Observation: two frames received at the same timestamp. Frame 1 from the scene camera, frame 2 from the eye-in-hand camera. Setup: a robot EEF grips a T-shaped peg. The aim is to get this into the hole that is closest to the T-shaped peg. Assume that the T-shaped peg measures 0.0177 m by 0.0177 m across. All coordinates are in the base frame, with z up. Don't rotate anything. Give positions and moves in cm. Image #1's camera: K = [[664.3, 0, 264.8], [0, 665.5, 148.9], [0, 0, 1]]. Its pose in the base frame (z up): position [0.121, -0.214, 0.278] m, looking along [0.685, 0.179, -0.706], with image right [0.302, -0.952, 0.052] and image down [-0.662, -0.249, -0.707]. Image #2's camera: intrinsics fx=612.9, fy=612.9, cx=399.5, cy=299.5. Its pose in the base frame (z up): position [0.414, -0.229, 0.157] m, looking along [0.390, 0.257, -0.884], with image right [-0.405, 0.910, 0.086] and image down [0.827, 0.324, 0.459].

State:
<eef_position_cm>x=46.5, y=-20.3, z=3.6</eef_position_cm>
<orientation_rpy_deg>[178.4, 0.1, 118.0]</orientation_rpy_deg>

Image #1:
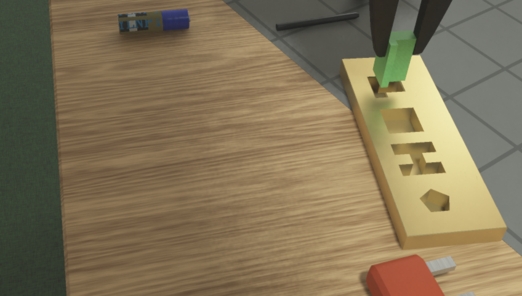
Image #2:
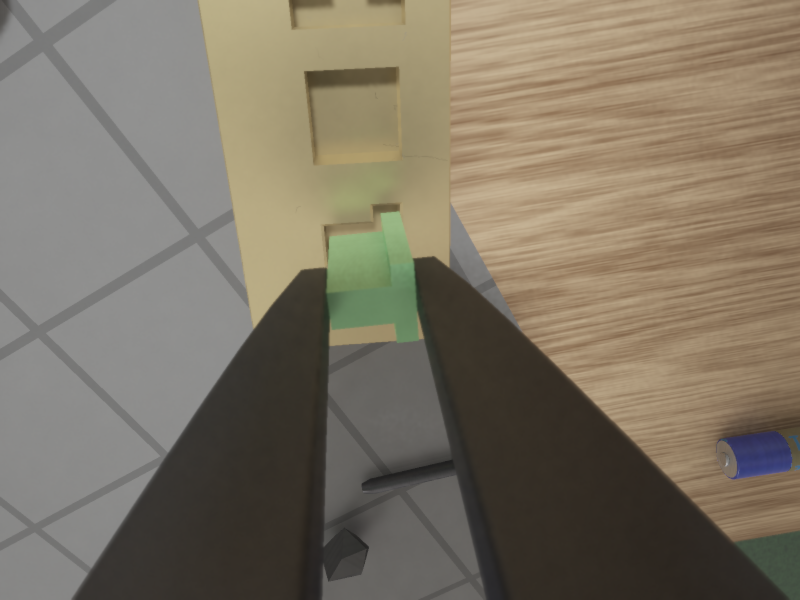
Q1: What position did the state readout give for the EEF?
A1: x=46.5, y=-20.3, z=3.6

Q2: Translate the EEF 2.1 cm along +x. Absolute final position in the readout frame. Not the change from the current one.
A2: x=48.6, y=-20.3, z=3.6
